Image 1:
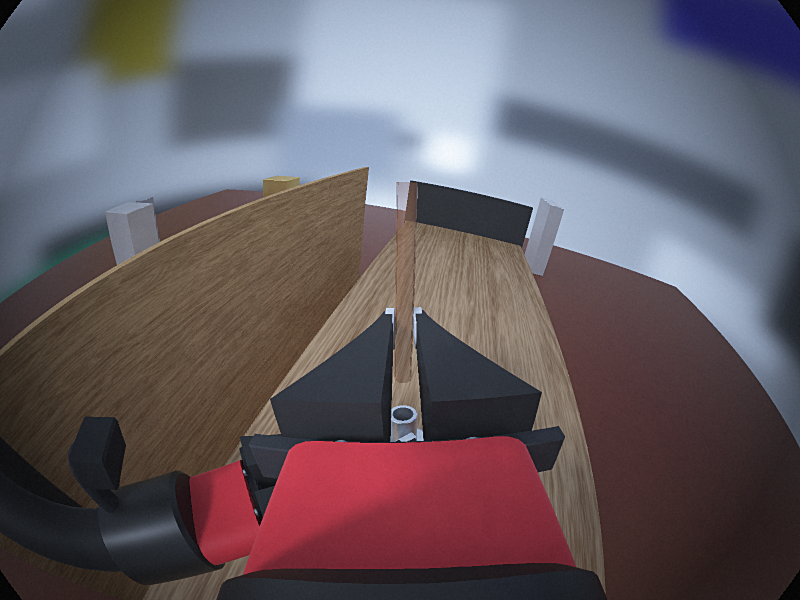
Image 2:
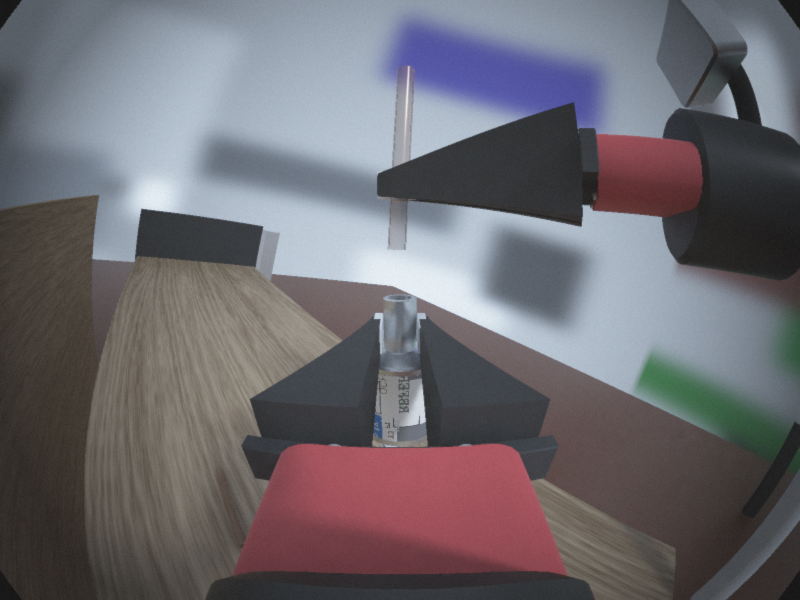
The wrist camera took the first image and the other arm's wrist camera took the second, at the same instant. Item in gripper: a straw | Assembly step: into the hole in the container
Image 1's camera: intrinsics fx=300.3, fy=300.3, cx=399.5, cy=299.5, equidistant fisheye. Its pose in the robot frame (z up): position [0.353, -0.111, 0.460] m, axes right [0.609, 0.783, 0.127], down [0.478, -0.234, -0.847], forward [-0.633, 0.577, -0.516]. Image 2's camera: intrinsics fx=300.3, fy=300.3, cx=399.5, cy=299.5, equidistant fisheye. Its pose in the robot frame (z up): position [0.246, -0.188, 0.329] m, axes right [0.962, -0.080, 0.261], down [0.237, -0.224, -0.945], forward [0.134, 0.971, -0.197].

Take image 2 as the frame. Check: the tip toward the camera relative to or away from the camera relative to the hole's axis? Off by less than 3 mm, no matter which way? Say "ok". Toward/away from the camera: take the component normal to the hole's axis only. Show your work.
Image 2: tip at (396, 249), hole at (399, 297)
Image 1: tip at (402, 378), hole at (402, 413)
Let g be the gap along the axis, d the offset away from image 2's camera, and s the offset to the right in image 2
s ≈ -1.9 mm
In image 2 it looks 27.7 mm out along the axis: 0.98 g + 0.2 d = 27.7
In image 1 it looks 0.4 mm across the axis (right is positive): 0.83 d + 0.56 s = 0.4
Solving: g = 27.9 mm, d = 1.8 mm
Answer: ok

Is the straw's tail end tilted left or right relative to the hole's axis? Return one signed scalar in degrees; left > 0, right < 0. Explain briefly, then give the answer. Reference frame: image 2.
Tip at (396, 249)
50 mm back along its center line: (401, 165)
If it were straight, that would be at (396, 164)
The difference has a component of 4.3 px right
At about 1.73 px/mm, that's 4.3 / 1.73 = 2.5 mm
Its tail end leans asin(2.5 / 50) = 3° that way, so its tip points left
Answer: -3

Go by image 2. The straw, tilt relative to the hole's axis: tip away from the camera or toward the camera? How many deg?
toward, 1°
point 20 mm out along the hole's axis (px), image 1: (402, 390)
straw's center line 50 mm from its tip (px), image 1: (404, 305)
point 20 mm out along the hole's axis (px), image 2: (399, 263)
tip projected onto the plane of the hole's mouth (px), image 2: (396, 296)
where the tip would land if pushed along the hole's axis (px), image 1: (403, 411)

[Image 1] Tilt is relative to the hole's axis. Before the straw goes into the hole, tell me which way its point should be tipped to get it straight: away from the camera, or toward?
Toward

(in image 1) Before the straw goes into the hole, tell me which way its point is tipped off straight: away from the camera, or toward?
Away
